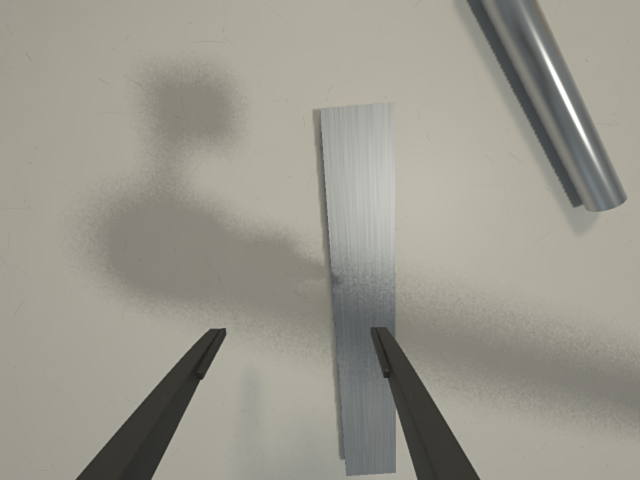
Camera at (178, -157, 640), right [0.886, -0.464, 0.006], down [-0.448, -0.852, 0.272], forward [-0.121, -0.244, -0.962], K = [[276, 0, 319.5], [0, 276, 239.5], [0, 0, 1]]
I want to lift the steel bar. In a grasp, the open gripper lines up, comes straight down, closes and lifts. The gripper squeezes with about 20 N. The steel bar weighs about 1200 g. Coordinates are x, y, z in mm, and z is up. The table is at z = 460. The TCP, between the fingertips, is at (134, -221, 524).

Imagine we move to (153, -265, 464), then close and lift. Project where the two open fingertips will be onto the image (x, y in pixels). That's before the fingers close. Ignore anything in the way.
(309, 317) and (404, 317)

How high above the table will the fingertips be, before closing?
4 mm

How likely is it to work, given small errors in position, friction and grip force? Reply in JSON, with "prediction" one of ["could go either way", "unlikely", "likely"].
{"prediction": "likely"}
